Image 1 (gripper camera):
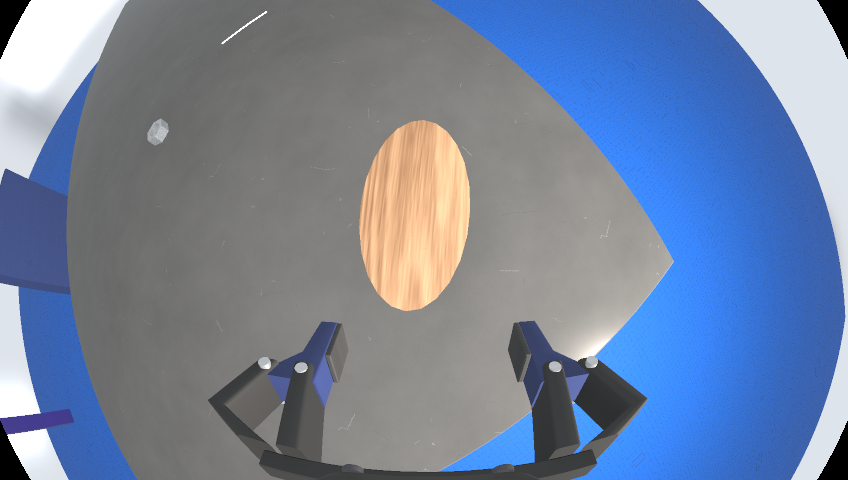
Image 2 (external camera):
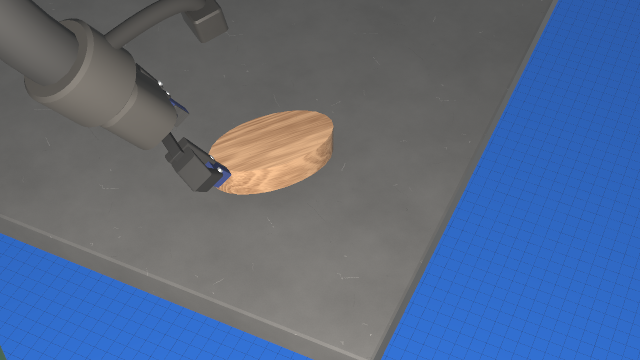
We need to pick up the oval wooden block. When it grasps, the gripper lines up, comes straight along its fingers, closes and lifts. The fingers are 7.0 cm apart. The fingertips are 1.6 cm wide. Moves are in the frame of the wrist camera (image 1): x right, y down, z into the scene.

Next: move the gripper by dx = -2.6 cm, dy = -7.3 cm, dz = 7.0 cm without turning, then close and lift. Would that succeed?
No

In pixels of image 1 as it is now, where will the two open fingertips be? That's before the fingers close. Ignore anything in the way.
(335, 193) and (440, 191)

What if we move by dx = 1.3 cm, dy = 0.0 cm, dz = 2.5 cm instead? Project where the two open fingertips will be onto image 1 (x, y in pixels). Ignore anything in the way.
(384, 322) and (521, 319)

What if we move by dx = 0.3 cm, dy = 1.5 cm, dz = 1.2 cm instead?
(360, 358) and (507, 356)

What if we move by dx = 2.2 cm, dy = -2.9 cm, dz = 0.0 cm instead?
(395, 270) and (560, 267)

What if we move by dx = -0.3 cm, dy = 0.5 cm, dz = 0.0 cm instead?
(339, 346) and (502, 347)
